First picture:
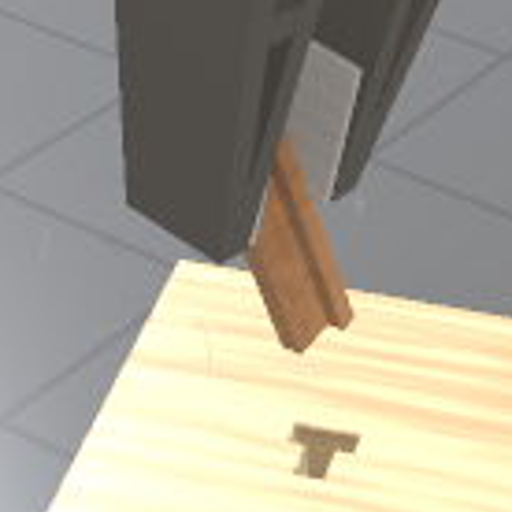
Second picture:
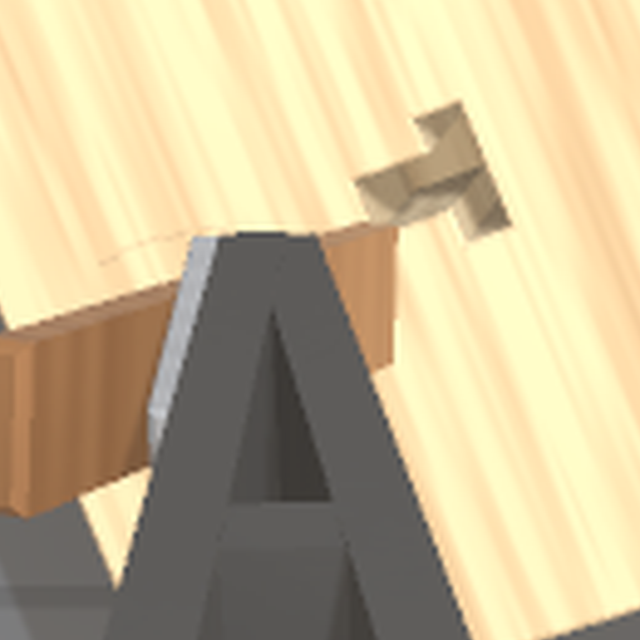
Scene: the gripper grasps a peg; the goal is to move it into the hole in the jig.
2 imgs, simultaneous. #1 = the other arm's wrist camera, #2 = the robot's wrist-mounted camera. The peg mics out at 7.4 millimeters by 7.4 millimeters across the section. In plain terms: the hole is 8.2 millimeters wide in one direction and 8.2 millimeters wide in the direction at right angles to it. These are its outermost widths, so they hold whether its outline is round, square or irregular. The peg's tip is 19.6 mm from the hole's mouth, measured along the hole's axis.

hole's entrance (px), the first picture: (318, 452)
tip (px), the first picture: (312, 332)
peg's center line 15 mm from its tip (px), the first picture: (276, 241)
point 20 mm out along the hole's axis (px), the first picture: (313, 329)
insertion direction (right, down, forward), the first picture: [-0.05, 0.72, 0.69]
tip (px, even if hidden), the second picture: (338, 286)
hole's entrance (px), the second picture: (423, 188)
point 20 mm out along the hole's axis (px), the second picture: (339, 291)
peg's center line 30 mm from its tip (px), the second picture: (35, 392)
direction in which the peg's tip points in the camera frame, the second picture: [0.41, 0.03, 0.91]
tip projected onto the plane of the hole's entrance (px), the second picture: (420, 186)
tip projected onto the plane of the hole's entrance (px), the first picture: (316, 452)

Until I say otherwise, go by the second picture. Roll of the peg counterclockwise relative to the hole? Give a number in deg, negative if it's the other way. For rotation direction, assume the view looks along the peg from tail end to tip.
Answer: -22

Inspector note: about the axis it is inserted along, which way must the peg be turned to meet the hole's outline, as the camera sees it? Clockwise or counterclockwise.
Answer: counterclockwise

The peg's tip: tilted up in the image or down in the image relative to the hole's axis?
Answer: down

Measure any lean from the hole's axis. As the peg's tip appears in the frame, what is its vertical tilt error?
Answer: Tip tilted down
